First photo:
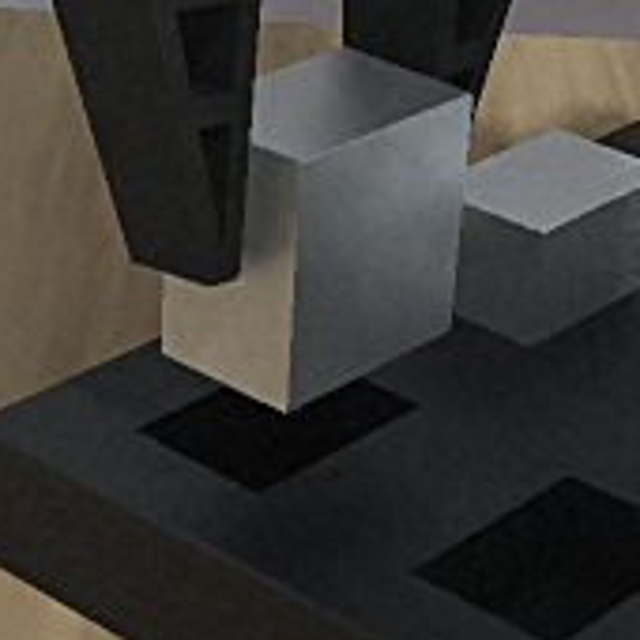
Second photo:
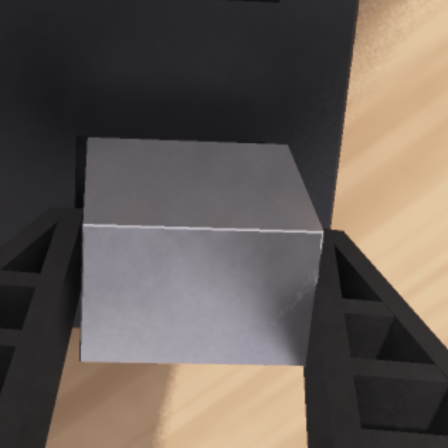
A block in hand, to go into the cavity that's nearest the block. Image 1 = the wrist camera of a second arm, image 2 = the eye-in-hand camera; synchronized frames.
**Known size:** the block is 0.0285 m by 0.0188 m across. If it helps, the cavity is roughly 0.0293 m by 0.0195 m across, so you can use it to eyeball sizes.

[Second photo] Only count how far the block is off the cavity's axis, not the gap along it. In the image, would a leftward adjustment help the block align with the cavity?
Yes
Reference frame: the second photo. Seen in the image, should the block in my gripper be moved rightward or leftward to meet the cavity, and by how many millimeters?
Leftward, 2 mm
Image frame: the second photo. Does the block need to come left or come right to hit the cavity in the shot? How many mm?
Left, 2 mm
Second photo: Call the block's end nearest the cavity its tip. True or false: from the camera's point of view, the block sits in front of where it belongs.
True
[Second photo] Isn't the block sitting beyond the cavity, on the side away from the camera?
No
